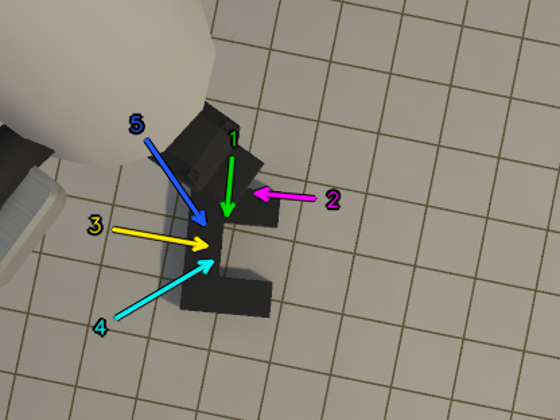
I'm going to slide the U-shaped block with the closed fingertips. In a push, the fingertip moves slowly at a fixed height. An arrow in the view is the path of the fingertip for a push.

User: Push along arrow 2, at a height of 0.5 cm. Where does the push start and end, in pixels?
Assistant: From (314, 198) to (256, 193)

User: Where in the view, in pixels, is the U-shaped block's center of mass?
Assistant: (224, 250)

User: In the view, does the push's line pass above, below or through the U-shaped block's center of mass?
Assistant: Above it

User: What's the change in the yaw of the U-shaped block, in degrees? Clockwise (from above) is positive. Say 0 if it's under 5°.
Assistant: -17
